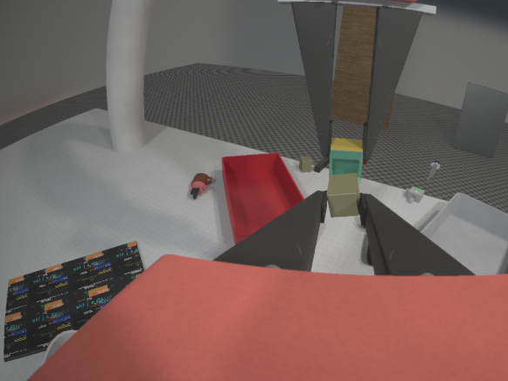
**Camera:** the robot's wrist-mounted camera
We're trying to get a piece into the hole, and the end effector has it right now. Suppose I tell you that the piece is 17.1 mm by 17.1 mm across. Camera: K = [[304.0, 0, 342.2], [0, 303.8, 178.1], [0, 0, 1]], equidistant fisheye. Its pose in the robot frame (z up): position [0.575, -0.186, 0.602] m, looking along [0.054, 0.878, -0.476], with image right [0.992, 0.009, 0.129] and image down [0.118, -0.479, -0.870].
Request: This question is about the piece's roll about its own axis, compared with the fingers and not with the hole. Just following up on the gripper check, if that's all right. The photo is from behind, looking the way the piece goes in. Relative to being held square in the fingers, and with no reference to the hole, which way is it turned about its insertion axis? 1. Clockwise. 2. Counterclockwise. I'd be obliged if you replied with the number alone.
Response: 2
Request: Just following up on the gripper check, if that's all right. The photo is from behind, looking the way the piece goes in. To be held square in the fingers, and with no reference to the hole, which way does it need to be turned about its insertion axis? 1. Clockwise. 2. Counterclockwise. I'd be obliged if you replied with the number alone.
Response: 1
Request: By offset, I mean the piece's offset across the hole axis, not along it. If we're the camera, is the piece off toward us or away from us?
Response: toward us
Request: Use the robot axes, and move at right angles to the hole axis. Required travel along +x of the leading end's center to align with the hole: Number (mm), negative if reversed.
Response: 0.8
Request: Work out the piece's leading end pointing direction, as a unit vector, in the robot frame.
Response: [0.05, 0.99, 0.09]
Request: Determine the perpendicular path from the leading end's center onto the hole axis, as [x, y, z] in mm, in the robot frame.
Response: [0.8, 1.4, -9.8]
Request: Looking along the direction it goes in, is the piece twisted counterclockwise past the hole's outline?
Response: Yes.
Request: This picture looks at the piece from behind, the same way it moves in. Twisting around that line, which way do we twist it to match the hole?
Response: Clockwise.
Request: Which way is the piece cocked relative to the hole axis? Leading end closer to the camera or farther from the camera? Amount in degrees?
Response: farther, 3.2°
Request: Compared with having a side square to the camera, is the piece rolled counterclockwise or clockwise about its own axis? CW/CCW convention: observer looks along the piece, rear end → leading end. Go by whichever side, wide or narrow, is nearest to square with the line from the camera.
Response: counterclockwise
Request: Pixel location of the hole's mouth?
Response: x=345, y=170
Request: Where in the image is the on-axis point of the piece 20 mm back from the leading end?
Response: x=343, y=203
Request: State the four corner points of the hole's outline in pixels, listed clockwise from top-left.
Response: x=332, y=158, x=359, y=160, x=357, y=181, x=331, y=180
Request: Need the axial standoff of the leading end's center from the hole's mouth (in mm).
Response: 30.2 mm
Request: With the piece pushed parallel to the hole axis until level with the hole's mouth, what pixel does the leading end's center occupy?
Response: x=346, y=159
